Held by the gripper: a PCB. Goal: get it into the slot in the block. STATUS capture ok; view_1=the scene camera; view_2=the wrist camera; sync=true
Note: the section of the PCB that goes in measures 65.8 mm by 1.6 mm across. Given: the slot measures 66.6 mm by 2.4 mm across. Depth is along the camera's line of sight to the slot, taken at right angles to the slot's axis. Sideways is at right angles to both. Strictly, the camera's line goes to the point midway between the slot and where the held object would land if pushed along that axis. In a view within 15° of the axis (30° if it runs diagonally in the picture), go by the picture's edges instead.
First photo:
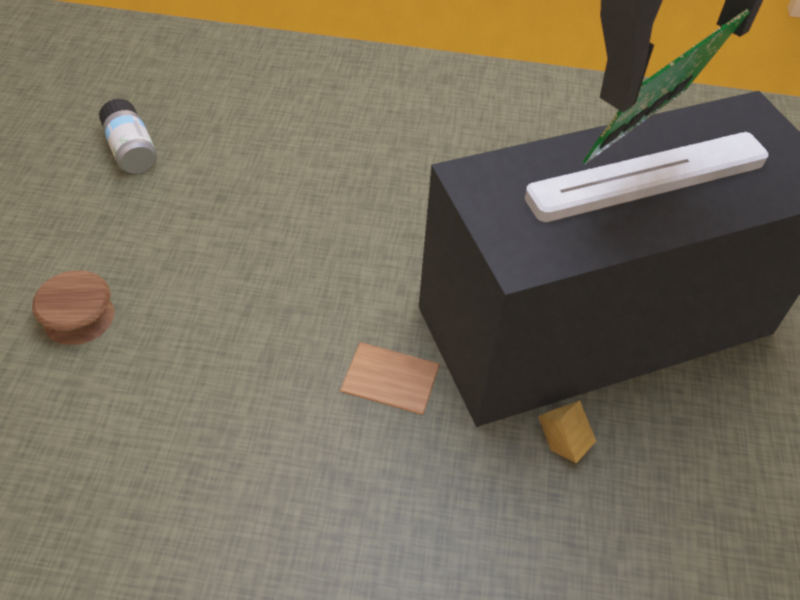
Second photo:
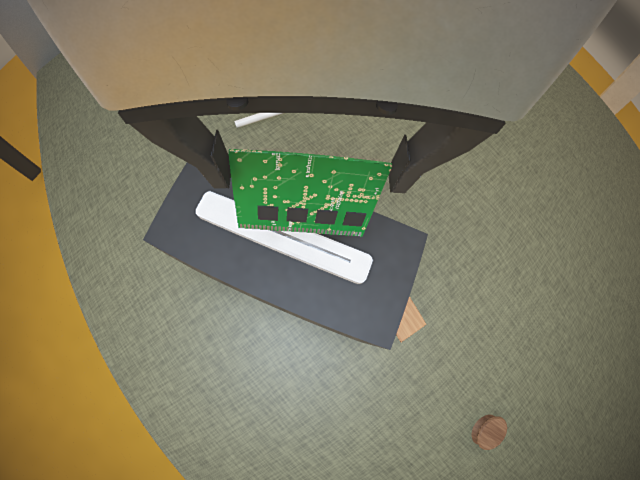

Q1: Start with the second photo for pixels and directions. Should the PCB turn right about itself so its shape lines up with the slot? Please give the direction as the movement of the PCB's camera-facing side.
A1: No
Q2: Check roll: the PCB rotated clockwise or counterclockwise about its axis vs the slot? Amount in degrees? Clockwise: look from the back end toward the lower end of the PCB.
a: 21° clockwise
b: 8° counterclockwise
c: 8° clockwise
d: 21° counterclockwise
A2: d
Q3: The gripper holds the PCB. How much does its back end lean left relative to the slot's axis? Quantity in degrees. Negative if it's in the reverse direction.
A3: -7
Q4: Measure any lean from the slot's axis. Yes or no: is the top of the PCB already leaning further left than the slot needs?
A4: no
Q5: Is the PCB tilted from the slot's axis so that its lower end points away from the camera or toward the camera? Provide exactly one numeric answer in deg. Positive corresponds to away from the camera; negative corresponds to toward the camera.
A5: -17
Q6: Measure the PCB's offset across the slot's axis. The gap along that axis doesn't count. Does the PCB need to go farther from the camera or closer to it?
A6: Farther from the camera, by 2.9 mm.
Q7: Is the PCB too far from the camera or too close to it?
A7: Too close to the camera, by 2.9 mm.
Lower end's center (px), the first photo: (635, 125)
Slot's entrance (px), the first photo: (625, 175)
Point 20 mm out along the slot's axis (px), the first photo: (637, 141)
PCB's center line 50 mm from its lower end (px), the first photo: (693, 49)
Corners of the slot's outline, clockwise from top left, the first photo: (560, 189), (686, 158), (689, 162), (562, 193)
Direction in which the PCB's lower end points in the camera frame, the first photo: [-0.17, 0.37, 0.92]
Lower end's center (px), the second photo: (300, 231)
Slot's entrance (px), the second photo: (300, 241)
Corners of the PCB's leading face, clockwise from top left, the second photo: (240, 226), (359, 234), (360, 236), (240, 228)
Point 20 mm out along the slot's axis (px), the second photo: (299, 230)
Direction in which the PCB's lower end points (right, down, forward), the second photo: [-0.13, 0.57, 0.81]
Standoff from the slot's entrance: 27.7 mm
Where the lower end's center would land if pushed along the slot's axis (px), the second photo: (301, 245)
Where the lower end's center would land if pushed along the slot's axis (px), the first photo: (619, 173)
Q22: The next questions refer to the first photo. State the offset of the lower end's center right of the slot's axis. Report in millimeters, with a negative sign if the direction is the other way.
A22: -3.0
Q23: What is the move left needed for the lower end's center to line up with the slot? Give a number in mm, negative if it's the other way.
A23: -3.0
